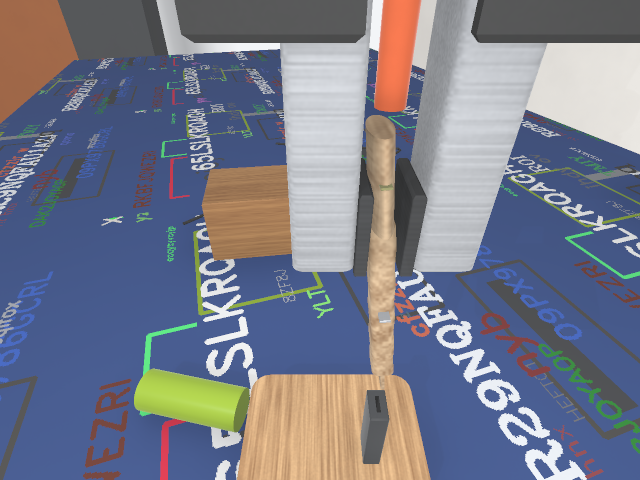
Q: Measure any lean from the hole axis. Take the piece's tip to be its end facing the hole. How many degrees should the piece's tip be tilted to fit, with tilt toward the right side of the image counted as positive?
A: -6°

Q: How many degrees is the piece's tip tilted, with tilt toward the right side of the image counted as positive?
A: 6°

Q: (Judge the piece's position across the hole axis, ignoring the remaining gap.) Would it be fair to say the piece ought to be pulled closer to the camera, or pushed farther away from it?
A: pushed

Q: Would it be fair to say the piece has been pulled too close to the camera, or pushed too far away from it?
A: pulled

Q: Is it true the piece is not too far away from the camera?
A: Yes

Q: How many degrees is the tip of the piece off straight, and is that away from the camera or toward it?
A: 2°, toward the camera

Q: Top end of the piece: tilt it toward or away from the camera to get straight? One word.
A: toward
